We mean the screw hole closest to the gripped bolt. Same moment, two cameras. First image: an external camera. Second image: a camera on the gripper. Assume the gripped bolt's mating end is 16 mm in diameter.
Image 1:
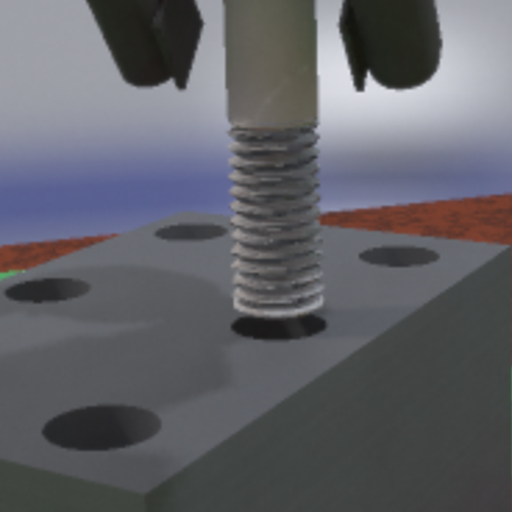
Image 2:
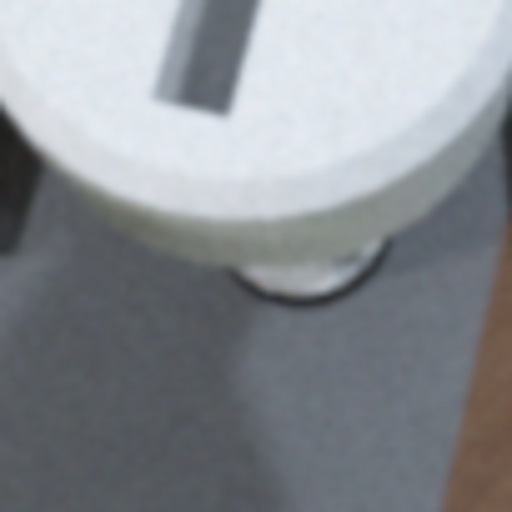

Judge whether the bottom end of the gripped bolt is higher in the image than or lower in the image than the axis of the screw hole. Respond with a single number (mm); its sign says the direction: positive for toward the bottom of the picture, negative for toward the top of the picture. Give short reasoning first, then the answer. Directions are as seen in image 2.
Tip at (300, 207), screw hole at (302, 215)
Gap along the axis ≈ 3.5 mm
Pushed straight in, it lands at (301, 215)
Its miss has a component of 0.1 px toward the bottom of the picture
Scale that way ≈ 11.03 px/mm
Offset = 0.1 / 11.03 = 0.0 mm
So: 0.0
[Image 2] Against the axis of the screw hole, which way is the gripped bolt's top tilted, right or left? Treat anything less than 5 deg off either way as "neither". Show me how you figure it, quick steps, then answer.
Tip at (300, 207)
50 mm back along its center line: (267, 37)
If it were straight, that would be at (267, 36)
The difference has a component of 0.0 px right
At about 16.39 px/mm, that's 0.0 / 16.39 = 0.0 mm
Its top leans asin(0.0 / 50) = 0° that way
So: neither
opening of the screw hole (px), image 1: (278, 325)
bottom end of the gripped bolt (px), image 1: (278, 305)
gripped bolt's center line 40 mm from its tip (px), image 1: (271, 74)
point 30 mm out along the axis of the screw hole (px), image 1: (274, 153)
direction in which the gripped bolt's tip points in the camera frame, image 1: [0.03, 0.99, 0.11]
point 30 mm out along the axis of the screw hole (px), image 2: (286, 132)
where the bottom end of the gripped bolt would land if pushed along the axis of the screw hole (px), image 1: (278, 325)
